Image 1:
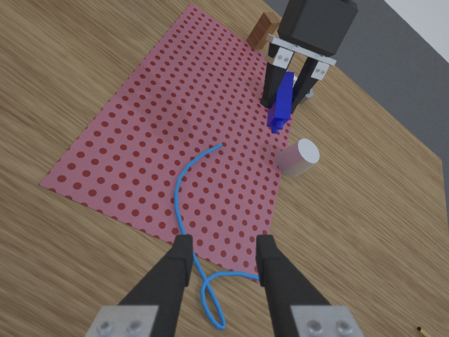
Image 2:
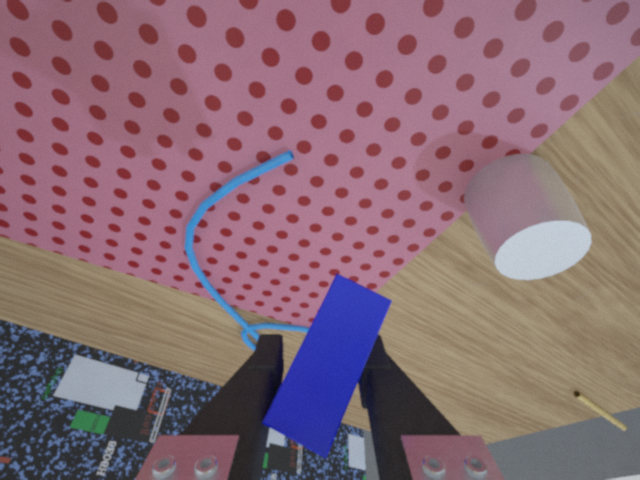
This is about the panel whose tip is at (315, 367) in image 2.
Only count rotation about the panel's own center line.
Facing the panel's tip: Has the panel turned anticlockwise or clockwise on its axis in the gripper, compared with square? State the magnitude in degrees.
anticlockwise, 26 degrees
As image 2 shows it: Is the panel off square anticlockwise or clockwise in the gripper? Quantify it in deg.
clockwise, 26 degrees
